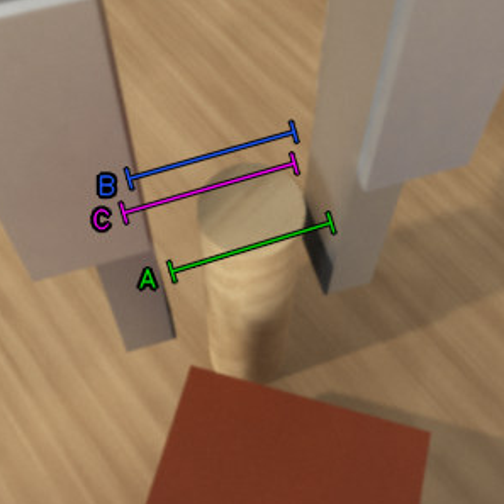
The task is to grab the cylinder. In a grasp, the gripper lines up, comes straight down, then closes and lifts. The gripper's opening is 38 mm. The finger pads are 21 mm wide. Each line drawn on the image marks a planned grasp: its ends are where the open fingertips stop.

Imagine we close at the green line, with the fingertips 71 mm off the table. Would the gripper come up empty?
No.
